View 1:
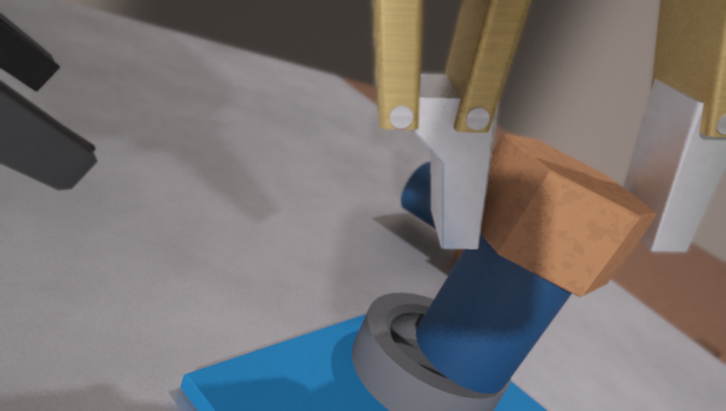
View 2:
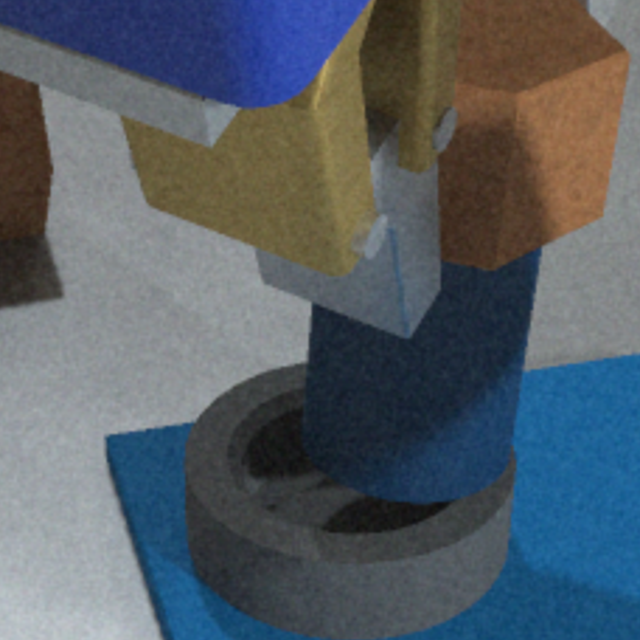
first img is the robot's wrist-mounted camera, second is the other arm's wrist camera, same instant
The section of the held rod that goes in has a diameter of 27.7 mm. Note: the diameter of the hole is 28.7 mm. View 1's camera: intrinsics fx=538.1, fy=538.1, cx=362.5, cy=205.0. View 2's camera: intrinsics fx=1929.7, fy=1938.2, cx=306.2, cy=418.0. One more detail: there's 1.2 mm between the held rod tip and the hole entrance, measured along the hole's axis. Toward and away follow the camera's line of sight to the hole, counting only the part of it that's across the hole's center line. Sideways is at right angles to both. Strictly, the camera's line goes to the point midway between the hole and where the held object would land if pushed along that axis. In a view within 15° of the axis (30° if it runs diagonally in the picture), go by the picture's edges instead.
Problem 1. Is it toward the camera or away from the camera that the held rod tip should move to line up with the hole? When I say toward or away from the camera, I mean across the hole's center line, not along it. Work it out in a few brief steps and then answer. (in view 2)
View 2: bottom at [405, 440], hole at [350, 454]
View 1: bottom at [461, 353], hole at [439, 339]
Let g be the gap along the axis, d the offset away from view 2's camera, and s the offset to the right in view 2
s ≈ 7.2 mm
In view 2 it looks 2.1 mm out along the axis: 0.79 g + 0.61 d - 0.01 s = 2.1
In view 1 it looks 6.8 mm across the axis (right is positive): 0.63 d + 0.77 s = 6.8
Solving: g = 1.2 mm, d = 2.0 mm
So: toward
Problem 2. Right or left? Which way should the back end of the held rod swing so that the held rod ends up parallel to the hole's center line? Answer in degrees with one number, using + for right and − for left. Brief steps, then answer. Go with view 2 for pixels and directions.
Bottom at [405, 440]
30 mm back along its center line: [429, 238]
If it were straight, that would be at [417, 244]
The difference has a component of 12.6 px right
At about 8.15 px/mm, that's 12.6 / 8.15 = 1.5 mm
Its back end leans asin(1.5 / 30) = 3° that way, so its bottom points left
So: -3
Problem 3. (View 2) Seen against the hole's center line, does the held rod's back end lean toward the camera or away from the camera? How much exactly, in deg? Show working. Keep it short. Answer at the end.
If it were straight, the held rod would be seen about 53° from end-on
It's seen about 56° from end-on
Its back end leans 56 - 53 = 3° away from the camera, so its bottom points toward the camera
So: 3° away
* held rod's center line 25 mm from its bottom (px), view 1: [508, 282]
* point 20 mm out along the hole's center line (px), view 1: [469, 282]
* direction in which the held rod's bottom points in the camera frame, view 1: [-0.42, 0.83, 0.37]
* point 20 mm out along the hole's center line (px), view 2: [354, 327]
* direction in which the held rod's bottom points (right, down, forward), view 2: [-0.07, 0.83, 0.55]
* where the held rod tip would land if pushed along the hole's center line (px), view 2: [405, 447]
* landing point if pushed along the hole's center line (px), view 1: [459, 357]
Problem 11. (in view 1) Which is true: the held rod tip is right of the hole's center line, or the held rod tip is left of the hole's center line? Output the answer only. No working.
right
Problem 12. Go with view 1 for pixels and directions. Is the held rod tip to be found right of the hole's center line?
yes
